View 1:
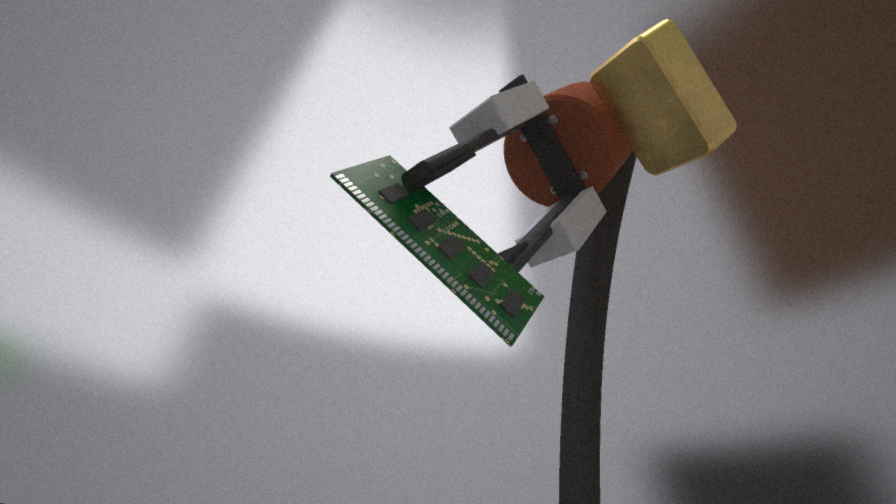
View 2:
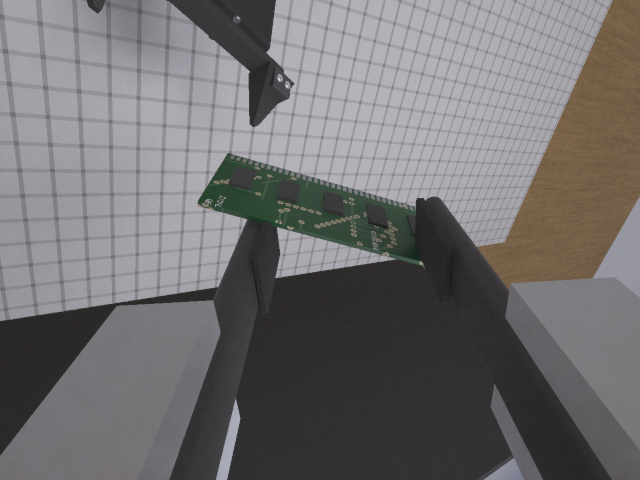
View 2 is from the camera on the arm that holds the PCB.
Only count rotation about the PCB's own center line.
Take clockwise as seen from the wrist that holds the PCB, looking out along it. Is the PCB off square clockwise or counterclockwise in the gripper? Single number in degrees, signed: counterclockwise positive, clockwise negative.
-20.7
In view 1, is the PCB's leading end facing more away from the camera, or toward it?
Toward
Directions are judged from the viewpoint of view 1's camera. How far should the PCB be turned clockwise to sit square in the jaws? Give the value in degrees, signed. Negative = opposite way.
20.7
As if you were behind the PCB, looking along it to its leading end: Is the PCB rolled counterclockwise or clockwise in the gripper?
Clockwise
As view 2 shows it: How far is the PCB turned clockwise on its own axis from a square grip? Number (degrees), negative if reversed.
20.7
